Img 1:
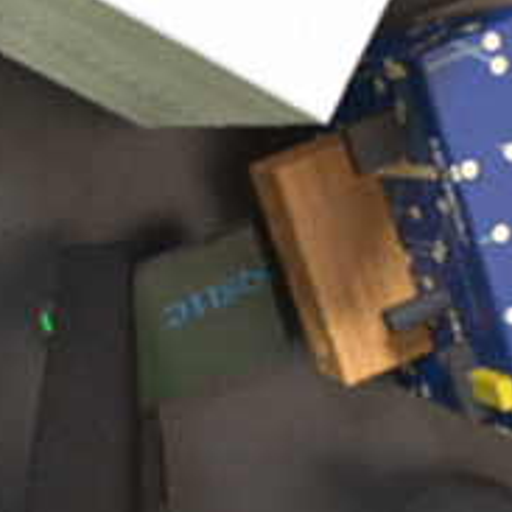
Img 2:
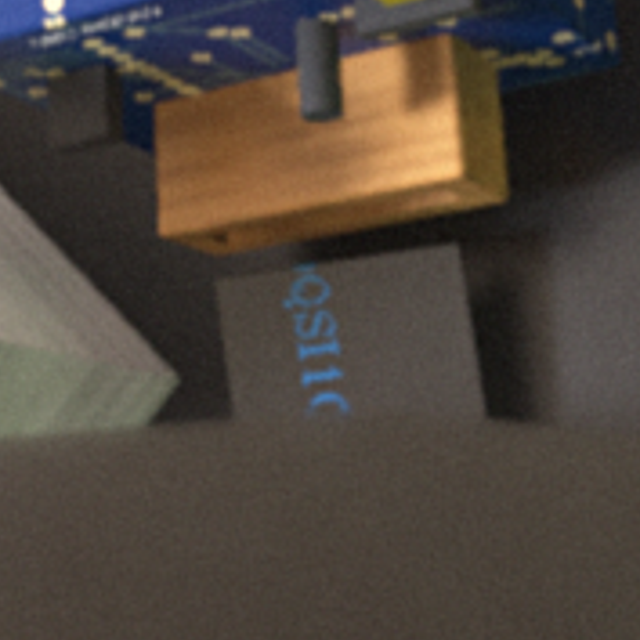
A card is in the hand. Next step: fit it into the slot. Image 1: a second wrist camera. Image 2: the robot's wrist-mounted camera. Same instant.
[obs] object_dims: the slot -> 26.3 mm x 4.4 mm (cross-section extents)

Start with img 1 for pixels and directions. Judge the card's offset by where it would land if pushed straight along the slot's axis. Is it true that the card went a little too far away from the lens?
Yes

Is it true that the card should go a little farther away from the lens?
No

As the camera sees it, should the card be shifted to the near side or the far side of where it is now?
the near side

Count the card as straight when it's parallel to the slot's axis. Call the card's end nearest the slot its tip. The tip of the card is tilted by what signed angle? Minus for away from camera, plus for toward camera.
+6°
